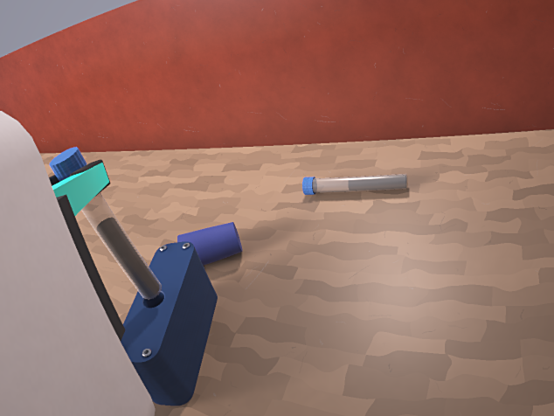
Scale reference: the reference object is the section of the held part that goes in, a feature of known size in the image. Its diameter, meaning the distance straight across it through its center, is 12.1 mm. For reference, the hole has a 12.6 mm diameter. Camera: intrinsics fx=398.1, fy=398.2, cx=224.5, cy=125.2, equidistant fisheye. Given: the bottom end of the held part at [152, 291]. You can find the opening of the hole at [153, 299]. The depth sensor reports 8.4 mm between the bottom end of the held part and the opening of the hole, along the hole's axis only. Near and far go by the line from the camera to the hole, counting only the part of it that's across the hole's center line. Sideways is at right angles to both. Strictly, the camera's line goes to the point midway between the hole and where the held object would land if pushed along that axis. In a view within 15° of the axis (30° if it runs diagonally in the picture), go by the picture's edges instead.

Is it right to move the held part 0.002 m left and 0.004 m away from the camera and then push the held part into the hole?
Not yet. Tilt the held part's back end 4 degrees right and 3 degrees towards the camera, pivoting on its tip. Then make that move, and guide it straight in.

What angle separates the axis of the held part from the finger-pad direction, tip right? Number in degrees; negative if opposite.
5

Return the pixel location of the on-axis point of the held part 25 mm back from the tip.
[128, 258]

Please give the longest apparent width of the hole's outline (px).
22 px

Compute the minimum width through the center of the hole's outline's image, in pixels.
14 px

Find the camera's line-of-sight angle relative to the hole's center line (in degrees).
50 degrees

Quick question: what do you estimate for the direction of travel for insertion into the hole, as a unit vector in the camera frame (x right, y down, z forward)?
[0.30, 0.88, 0.36]

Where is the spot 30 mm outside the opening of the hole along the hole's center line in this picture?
[130, 260]

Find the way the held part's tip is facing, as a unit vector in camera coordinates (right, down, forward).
[0.38, 0.86, 0.35]
